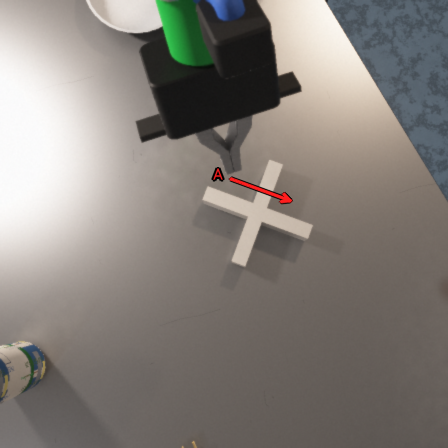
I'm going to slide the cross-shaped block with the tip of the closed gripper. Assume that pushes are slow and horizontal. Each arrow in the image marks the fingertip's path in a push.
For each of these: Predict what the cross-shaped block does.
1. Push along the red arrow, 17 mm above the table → It slides, and turns clockwise by about 35° (seen from above).
